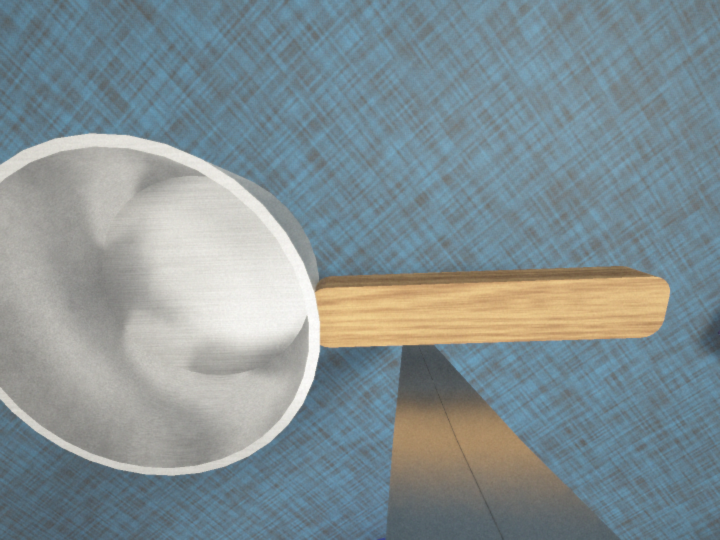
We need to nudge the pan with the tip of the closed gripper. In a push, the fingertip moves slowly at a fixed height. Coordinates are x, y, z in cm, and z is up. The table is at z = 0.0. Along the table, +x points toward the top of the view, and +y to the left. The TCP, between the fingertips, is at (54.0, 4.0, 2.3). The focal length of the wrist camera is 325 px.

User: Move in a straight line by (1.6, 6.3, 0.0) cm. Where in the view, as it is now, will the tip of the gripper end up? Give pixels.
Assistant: (273, 315)

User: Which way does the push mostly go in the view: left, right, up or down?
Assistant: left

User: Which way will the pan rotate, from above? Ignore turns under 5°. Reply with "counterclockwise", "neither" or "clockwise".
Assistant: neither

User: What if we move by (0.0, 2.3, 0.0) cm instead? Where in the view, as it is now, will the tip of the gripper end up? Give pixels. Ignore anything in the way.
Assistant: (364, 349)
